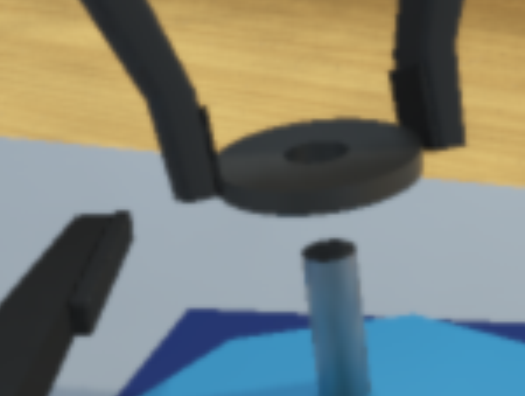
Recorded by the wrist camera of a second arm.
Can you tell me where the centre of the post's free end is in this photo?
(328, 250)
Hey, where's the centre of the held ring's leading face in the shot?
(319, 176)
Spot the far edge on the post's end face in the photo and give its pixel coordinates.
(327, 239)
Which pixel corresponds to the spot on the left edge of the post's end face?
(301, 253)
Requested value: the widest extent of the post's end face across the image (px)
55
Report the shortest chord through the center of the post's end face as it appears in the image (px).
23
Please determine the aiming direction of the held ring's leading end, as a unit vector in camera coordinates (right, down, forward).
[0.10, 0.91, 0.41]
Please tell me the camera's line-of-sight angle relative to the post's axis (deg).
66
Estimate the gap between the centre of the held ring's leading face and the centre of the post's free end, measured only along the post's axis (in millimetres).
19
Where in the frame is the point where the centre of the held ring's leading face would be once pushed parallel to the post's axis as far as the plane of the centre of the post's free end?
(327, 249)
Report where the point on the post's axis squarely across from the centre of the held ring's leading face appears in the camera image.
(320, 176)
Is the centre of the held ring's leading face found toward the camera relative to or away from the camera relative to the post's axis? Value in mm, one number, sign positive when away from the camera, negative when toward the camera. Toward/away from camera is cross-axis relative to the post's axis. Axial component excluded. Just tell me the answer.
0
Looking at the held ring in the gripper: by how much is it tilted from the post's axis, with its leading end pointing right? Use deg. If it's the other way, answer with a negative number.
0
